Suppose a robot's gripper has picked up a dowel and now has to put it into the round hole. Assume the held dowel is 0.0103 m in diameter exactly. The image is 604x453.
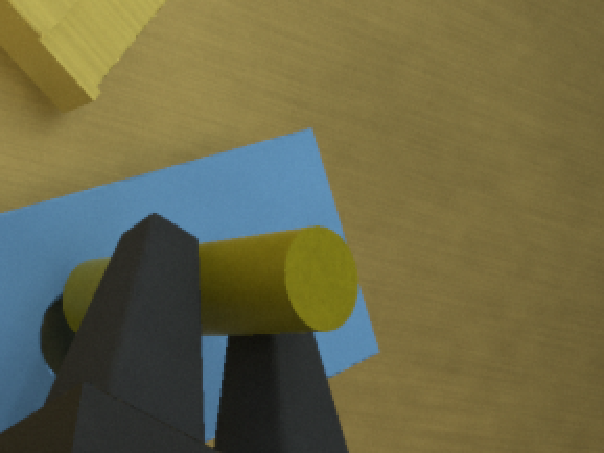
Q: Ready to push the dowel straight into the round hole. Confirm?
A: No. Tilt the dowel's tail end 2 degrees up in the image, pivoting on its tip. Shift the dowel 4.3 mm down in the image and 2.2 mm closer to the camera. Then guide it straight in.
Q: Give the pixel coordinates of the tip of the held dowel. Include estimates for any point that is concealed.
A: (95, 299)
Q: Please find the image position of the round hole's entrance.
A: (78, 336)
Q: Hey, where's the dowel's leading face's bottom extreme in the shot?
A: (99, 340)
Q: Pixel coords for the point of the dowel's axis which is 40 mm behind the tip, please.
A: (293, 280)
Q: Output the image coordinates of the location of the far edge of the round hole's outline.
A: (113, 331)
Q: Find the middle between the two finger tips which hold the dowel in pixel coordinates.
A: (215, 267)
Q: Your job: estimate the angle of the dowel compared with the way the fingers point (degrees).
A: 68 degrees
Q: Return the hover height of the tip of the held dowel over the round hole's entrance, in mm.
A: 1.5 mm
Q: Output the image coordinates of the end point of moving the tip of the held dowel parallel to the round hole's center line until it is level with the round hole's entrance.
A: (89, 300)
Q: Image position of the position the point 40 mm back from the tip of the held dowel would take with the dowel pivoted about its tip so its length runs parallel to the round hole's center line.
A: (296, 265)
